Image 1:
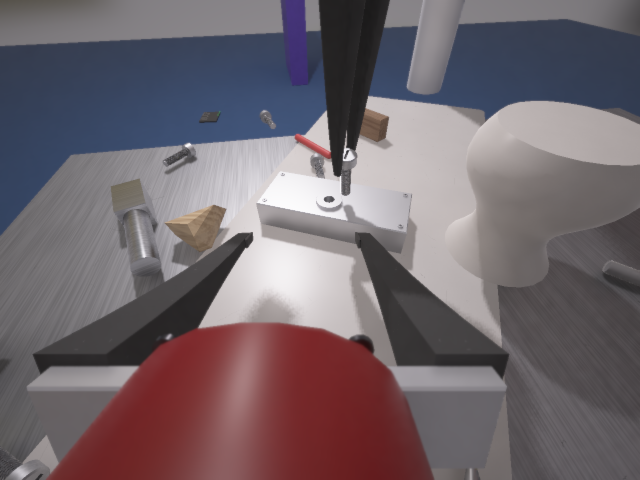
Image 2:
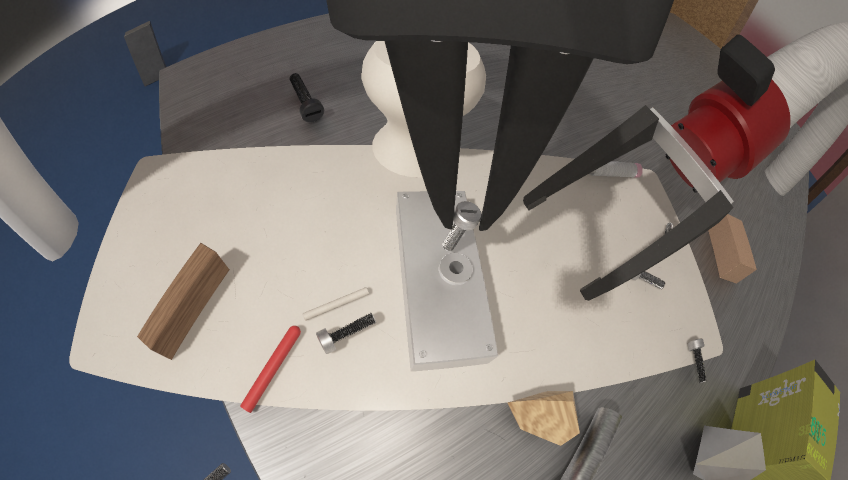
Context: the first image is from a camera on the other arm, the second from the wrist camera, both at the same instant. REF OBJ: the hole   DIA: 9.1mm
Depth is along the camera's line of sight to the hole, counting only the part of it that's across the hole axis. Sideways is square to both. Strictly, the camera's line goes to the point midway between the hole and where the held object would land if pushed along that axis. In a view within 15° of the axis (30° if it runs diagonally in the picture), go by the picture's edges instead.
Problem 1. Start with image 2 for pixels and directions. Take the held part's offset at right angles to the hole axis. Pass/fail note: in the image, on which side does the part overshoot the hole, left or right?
Left

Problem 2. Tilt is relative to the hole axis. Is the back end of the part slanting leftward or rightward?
It slants rightward.

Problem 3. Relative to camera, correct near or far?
Near

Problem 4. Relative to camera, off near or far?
Far

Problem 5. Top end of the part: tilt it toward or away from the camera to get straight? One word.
toward
